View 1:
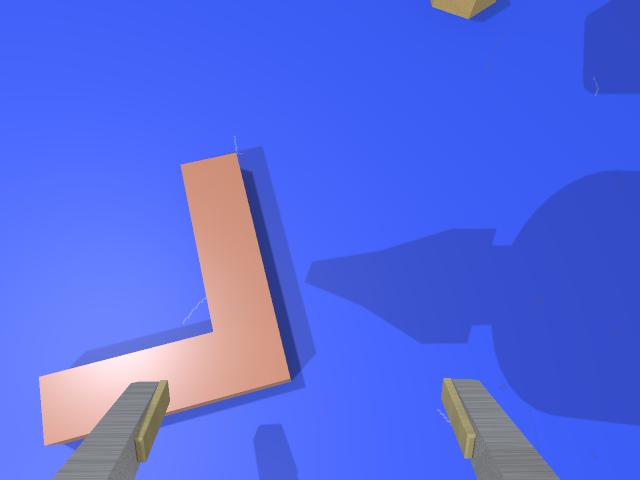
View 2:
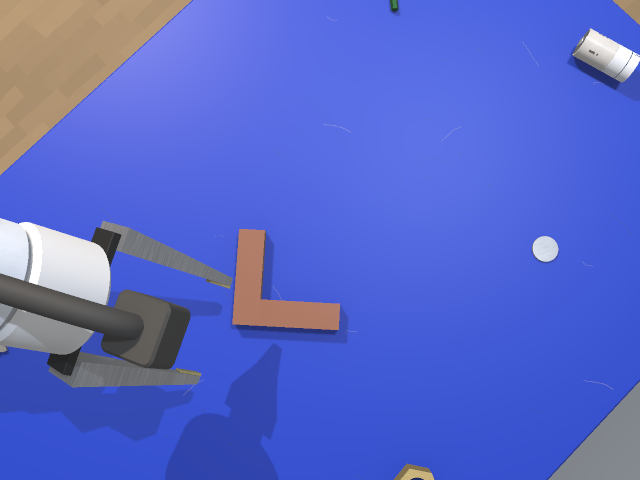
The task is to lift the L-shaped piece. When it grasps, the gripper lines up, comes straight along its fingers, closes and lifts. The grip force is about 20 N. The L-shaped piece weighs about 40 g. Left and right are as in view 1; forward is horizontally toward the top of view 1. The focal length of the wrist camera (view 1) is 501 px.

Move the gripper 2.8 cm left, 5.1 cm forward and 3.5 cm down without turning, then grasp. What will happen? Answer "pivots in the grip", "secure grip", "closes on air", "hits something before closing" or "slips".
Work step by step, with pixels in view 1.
Open fingertips: (130, 240) and (324, 240)
Their height above the table: 2.6 cm
Way in: clear.
Between the pads: nothing. They close 1.3 cm short of it.
Answer: closes on air

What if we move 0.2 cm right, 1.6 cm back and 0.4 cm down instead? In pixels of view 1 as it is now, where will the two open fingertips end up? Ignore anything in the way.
(173, 461) and (449, 457)

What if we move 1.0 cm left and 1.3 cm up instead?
(110, 386) and (413, 384)

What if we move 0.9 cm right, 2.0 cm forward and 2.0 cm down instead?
(224, 323) and (450, 322)

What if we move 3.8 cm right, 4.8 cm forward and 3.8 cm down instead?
(321, 252) and (510, 252)

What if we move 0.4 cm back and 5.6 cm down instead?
(209, 411) and (402, 410)
